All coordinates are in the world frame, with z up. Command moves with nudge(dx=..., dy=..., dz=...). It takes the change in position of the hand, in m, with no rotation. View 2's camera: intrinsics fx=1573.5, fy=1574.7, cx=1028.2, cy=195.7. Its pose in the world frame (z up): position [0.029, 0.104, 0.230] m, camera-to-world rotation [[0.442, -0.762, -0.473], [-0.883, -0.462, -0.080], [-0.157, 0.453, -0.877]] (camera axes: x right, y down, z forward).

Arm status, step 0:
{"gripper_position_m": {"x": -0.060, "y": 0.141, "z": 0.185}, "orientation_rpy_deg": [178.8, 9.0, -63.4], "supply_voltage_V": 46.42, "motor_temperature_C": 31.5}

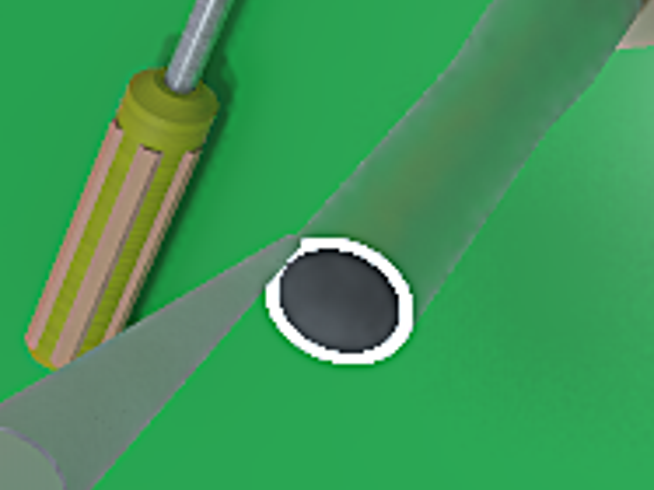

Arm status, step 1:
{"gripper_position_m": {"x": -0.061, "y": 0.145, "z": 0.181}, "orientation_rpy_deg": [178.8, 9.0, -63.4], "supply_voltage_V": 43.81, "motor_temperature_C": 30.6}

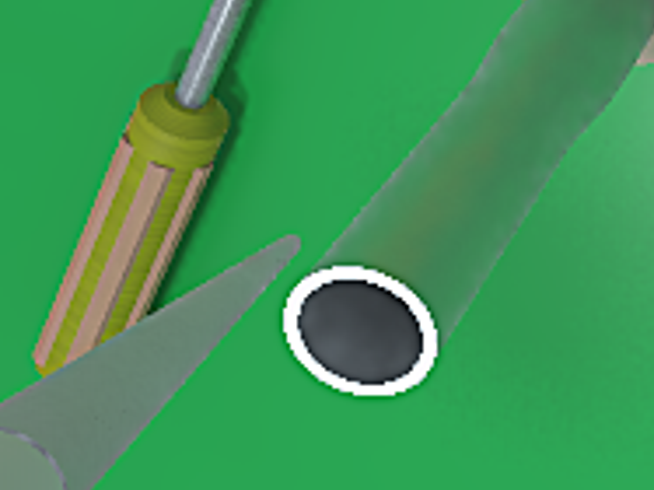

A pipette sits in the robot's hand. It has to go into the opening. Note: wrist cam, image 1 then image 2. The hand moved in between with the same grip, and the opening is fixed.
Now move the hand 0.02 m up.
nudge(dx=0.000, dy=0.000, dz=0.020)
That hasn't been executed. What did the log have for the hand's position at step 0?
{"x": -0.060, "y": 0.141, "z": 0.185}
